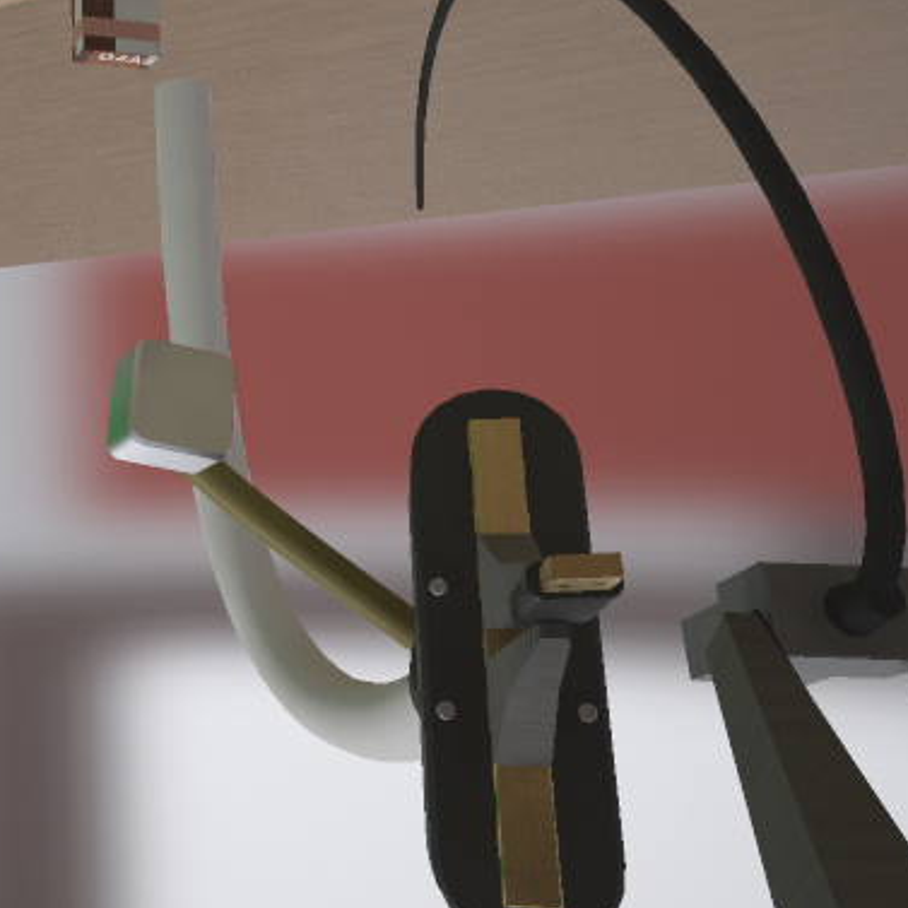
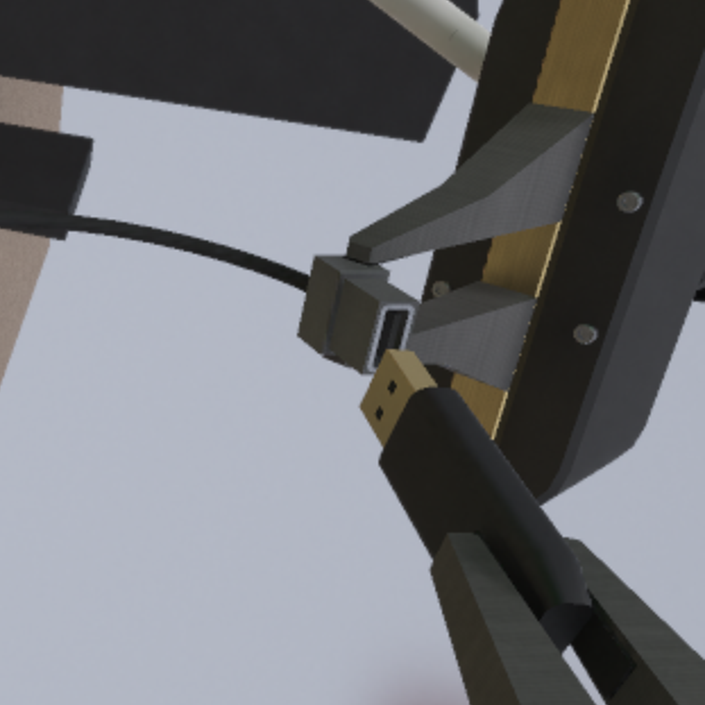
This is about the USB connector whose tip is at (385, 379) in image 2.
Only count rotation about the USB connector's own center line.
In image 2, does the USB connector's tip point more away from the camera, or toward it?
Away
